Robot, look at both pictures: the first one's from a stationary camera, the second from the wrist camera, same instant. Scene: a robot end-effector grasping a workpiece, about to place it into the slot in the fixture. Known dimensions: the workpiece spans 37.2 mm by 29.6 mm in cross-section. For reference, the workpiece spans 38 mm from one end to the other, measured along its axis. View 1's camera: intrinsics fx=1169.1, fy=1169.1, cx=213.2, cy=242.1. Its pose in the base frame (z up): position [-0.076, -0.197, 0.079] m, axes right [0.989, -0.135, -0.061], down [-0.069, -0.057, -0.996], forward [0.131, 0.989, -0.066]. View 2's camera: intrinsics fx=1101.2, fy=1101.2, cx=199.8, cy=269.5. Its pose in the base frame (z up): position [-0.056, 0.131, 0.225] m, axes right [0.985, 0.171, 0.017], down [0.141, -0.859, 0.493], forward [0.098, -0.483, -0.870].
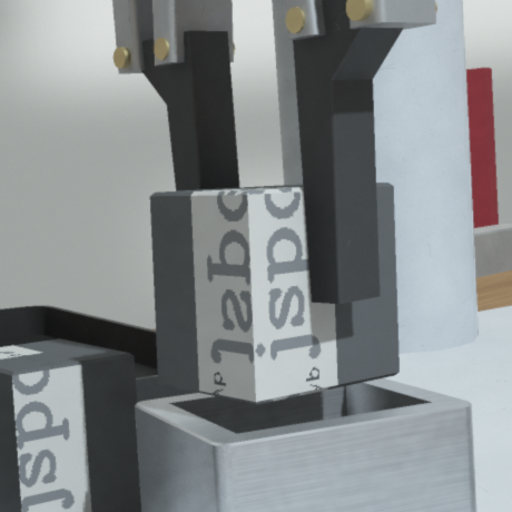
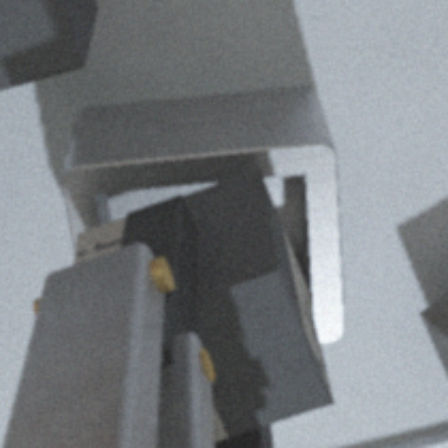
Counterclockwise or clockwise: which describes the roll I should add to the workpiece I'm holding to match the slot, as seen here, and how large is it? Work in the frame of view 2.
Clockwise, 15°.
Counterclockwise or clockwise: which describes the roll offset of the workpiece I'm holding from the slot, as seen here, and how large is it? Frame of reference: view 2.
Counterclockwise, 15°.
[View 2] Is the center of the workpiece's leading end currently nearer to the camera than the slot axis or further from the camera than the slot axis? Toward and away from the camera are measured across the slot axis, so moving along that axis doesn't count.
Nearer
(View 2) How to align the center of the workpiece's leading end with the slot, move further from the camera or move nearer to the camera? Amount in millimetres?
Further, 1.9 mm
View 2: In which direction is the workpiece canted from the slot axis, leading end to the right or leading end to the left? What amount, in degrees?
Left, 1°
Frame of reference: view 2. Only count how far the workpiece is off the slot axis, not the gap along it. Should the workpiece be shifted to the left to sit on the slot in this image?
No
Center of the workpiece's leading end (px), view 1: [279, 380]
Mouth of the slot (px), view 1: [296, 402]
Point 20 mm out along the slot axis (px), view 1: [290, 301]
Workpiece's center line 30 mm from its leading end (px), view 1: [273, 228]
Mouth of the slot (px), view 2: [208, 259]
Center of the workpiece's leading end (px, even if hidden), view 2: [195, 262]
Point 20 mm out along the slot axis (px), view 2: [211, 311]
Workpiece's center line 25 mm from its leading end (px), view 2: [199, 331]
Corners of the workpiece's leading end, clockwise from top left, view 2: [82, 233], [257, 170], [304, 289], [138, 346]
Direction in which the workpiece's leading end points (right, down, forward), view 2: [-0.04, -0.50, 0.87]
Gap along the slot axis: 4.4 mm
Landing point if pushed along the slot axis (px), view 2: [195, 251]
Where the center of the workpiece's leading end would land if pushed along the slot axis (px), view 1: [280, 402]
